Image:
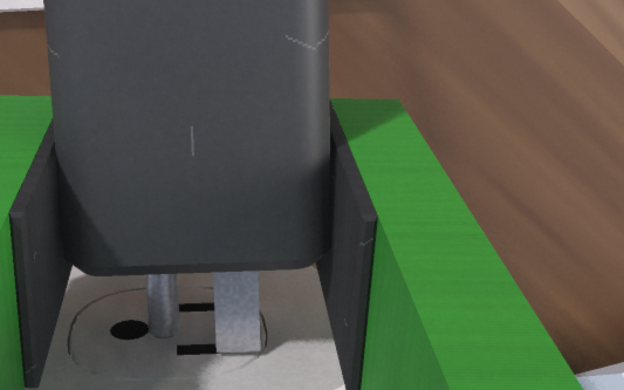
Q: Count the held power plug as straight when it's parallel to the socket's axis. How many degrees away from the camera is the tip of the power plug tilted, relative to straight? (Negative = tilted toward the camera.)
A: -2.3°
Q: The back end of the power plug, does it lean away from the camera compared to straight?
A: Yes
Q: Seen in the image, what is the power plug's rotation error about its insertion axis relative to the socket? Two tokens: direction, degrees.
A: clockwise 2.6
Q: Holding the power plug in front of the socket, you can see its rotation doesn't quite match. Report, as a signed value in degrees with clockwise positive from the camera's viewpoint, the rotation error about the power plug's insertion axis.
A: +2.6 degrees
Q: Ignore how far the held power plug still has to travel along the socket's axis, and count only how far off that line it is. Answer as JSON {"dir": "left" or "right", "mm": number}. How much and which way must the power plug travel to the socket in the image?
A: {"dir": "left", "mm": 5.4}
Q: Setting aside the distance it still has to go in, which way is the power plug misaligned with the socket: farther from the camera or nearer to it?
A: Nearer
